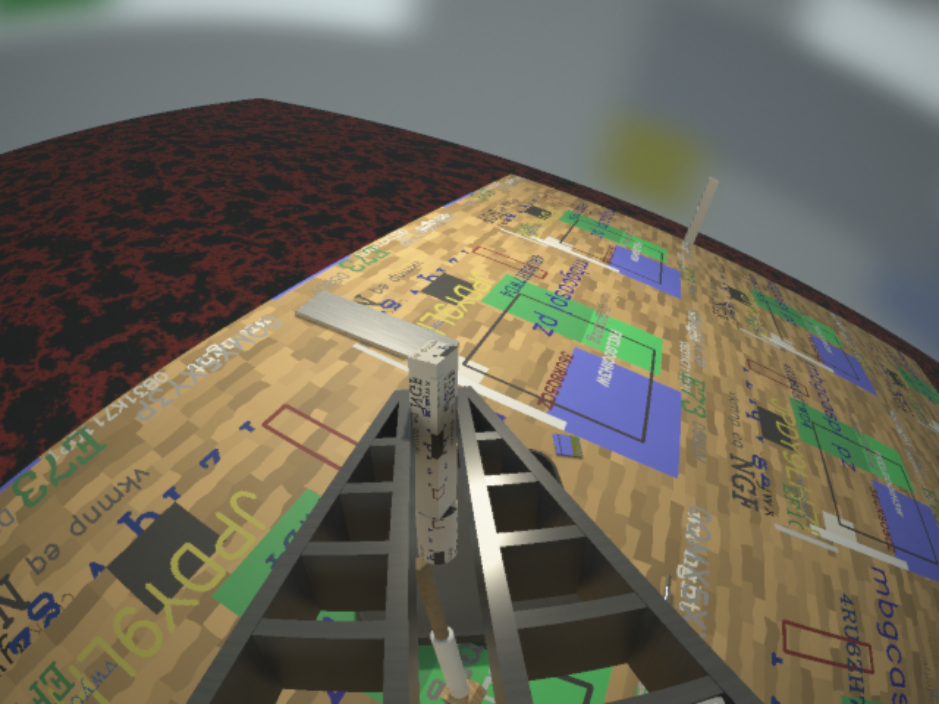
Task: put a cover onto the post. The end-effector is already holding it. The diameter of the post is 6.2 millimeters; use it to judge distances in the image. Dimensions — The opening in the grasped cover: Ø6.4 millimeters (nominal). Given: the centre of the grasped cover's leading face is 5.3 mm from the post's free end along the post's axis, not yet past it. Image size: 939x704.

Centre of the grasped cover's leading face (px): (437, 550)
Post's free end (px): (420, 563)
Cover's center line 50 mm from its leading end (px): (434, 430)
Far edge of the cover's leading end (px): (433, 536)
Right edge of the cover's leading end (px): (456, 547)
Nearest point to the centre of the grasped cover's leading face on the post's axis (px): (417, 553)
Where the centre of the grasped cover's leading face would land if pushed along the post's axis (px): (440, 560)
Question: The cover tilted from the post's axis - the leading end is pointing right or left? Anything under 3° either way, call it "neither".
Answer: Left
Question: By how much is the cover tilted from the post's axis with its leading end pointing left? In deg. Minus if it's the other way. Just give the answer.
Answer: 7.2
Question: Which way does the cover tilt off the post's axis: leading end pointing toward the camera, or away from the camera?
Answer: Away
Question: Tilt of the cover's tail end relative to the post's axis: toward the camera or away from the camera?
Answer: Toward
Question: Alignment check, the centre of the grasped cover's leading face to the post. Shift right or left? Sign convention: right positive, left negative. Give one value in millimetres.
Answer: -6.7
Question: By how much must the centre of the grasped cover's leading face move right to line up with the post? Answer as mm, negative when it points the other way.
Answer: -6.7
